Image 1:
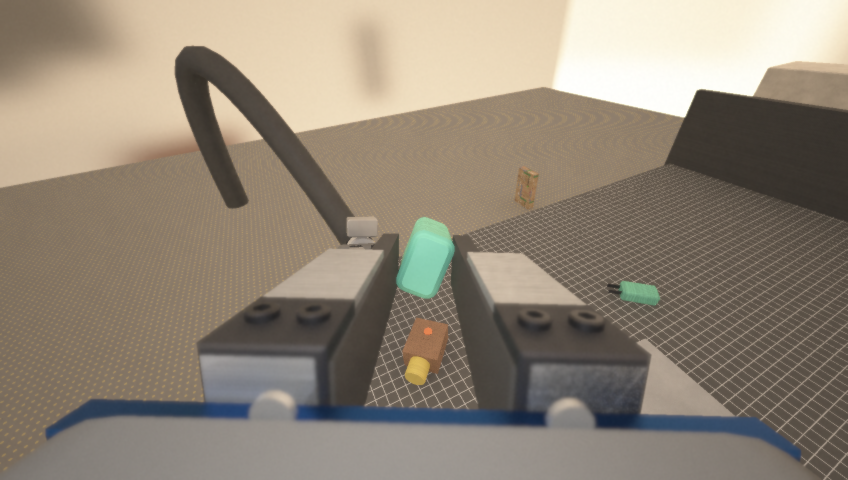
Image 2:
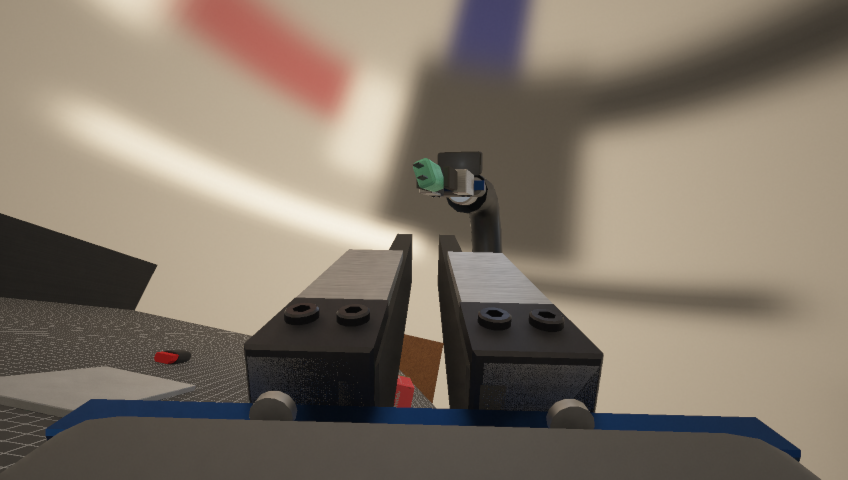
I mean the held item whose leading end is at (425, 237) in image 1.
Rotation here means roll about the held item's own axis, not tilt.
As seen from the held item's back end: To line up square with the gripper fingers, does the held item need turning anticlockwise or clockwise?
anticlockwise

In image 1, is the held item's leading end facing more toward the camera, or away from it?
away

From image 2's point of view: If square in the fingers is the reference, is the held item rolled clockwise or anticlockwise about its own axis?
anticlockwise

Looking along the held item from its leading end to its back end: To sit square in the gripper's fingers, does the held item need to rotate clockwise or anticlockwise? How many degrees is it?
20° clockwise
